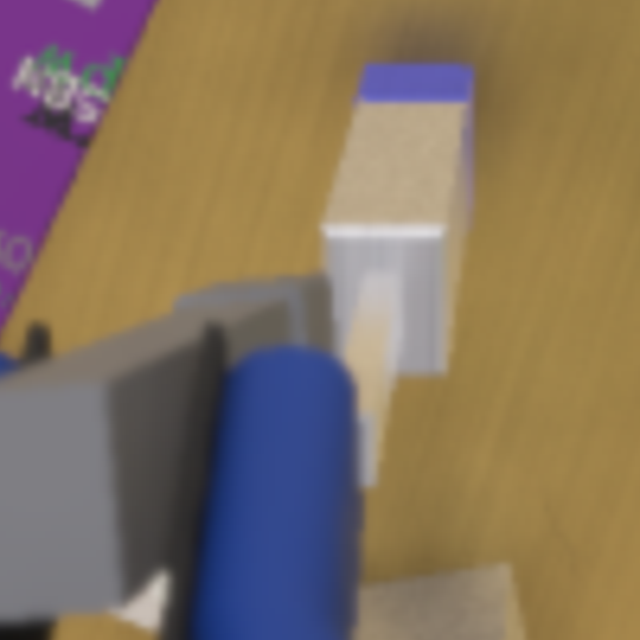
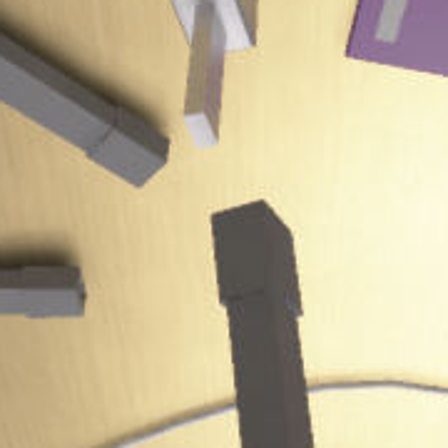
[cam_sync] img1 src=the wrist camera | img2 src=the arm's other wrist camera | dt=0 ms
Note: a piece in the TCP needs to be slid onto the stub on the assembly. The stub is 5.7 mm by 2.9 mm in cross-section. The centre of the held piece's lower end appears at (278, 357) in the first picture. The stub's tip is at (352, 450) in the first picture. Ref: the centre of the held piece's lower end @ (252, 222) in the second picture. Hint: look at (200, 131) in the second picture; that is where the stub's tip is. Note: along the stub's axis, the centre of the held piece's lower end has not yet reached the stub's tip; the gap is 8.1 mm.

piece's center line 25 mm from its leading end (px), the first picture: (209, 399)
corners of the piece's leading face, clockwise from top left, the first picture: (211, 282), (330, 271), (344, 432), (225, 443)
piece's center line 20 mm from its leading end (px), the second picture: (267, 355)
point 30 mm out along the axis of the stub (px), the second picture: (185, 292)
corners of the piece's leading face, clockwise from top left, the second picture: (208, 212), (264, 197), (293, 231), (241, 246)
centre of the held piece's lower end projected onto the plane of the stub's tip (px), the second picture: (253, 183)
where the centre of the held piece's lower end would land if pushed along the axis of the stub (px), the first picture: (292, 310)
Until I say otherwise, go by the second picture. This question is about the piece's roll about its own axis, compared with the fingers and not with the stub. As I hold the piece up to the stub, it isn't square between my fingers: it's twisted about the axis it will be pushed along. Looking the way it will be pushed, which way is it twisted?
Counterclockwise
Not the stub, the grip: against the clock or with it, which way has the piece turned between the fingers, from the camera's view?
against
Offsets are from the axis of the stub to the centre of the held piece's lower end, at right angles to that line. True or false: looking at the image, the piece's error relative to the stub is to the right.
True
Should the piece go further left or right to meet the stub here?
left
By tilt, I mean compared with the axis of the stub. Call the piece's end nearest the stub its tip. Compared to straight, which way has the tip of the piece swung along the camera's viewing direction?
Toward the camera
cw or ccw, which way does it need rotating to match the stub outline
cw
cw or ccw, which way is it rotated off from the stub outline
ccw
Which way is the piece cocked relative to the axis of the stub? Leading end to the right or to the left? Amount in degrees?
9° left
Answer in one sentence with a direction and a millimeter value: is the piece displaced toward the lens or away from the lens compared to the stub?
It is displaced 8 mm away from the lens.
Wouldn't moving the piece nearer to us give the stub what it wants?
Yes
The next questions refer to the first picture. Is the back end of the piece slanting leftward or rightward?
It slants leftward.
